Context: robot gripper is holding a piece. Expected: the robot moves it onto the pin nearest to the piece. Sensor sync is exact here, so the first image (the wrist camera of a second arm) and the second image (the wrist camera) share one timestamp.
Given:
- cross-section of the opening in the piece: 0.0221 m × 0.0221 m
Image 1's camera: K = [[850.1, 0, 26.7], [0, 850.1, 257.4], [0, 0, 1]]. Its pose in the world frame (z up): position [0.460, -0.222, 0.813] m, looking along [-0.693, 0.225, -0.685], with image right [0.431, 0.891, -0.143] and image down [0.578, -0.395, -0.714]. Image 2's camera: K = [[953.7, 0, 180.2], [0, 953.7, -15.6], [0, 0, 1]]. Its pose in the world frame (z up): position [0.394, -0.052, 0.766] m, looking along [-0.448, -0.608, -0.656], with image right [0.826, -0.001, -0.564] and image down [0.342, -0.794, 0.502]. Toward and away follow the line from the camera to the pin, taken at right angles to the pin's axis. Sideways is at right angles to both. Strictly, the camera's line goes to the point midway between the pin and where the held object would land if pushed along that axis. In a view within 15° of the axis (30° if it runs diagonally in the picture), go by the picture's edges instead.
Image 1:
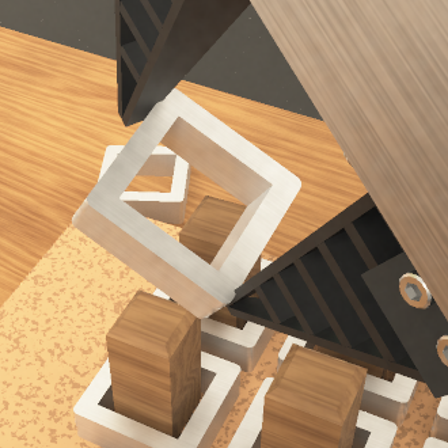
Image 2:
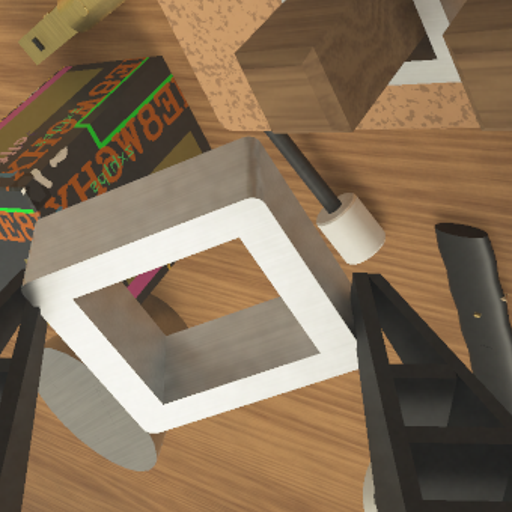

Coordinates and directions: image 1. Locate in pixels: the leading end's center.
(176, 212)
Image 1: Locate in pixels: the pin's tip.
(152, 317)
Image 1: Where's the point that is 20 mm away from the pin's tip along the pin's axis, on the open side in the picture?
(148, 254)
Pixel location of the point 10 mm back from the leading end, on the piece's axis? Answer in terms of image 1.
(196, 192)
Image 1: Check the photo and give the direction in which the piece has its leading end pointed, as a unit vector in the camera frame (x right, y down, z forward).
[-0.22, 0.33, 0.92]
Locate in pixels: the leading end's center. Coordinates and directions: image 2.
(199, 259)
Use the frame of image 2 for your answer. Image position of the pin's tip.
(286, 99)
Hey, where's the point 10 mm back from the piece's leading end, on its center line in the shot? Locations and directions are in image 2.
(198, 322)
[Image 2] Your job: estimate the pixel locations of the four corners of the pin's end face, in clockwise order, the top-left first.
(241, 69), (301, 65), (331, 129), (271, 130)
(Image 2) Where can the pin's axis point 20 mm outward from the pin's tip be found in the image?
(218, 179)
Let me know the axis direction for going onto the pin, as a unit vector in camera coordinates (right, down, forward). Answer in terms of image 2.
[0.56, -0.50, 0.66]
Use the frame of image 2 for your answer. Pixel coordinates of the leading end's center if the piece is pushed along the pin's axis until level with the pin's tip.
(324, 102)
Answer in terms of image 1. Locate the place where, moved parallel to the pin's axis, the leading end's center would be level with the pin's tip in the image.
(179, 330)
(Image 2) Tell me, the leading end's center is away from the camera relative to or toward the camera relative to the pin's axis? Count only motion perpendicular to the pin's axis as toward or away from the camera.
toward
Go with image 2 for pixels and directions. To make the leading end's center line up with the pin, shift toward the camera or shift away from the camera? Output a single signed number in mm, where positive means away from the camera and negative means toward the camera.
5
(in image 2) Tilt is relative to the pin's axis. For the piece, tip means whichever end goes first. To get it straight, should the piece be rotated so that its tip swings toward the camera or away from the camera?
Toward the camera
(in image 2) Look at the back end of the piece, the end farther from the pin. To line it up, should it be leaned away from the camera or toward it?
Away
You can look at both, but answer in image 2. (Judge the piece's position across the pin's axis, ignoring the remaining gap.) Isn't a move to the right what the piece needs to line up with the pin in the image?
No
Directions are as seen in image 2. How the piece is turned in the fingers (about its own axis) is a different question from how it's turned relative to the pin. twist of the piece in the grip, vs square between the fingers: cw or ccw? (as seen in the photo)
ccw
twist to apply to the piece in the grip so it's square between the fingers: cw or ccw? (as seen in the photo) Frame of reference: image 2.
cw
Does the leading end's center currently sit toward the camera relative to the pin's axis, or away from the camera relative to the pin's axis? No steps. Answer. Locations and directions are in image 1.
toward
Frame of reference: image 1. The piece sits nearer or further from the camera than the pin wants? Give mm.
Nearer, 4 mm.
